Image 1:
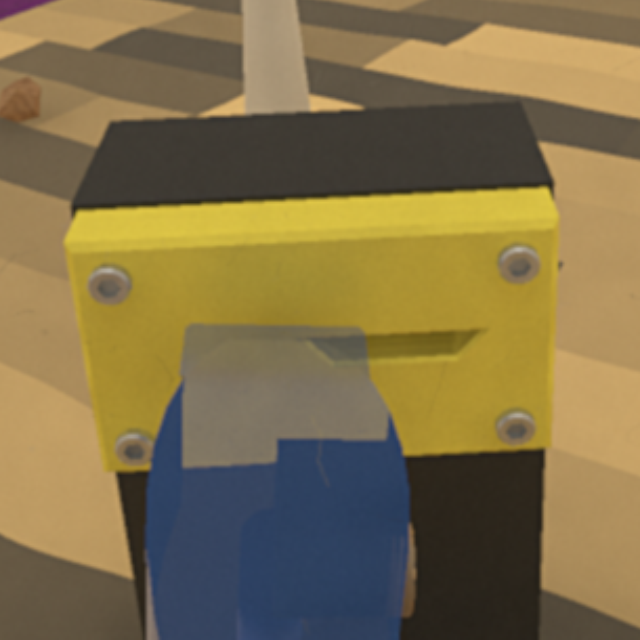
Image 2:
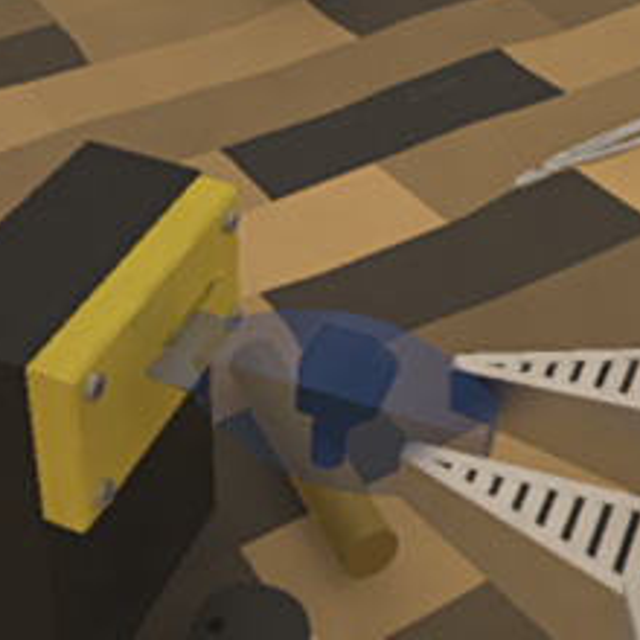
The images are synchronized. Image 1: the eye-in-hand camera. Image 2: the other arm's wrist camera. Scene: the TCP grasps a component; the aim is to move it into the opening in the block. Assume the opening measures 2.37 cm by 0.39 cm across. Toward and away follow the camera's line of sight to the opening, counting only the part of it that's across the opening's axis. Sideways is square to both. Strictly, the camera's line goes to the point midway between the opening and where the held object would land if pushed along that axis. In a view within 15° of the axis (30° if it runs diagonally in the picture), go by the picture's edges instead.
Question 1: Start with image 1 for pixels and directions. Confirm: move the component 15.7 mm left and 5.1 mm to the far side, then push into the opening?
No. That move goes the wrong way. Swing the component's rear end 3° left, pivoting on its tip. Twist it 7° counterclockwise, as seen from its rear end. Move the component 15.7 mm right and 5.1 mm to the far side. Then guide it straight in.
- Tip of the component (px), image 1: (275, 335)
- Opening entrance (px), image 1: (394, 348)
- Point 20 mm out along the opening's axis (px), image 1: (403, 448)
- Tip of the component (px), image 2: (170, 347)
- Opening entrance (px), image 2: (192, 315)
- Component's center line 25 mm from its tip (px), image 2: (289, 382)
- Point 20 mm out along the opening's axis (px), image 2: (279, 343)
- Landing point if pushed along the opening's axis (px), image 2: (152, 341)
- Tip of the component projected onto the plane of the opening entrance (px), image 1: (276, 317)

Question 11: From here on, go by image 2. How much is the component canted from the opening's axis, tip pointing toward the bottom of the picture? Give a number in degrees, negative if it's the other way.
1
